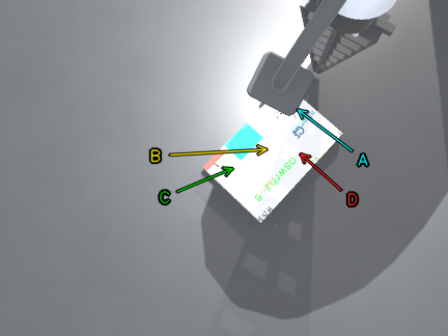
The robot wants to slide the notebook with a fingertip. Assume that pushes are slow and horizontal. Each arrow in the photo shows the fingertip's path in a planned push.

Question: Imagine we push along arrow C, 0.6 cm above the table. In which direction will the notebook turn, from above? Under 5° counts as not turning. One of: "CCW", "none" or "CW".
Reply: none
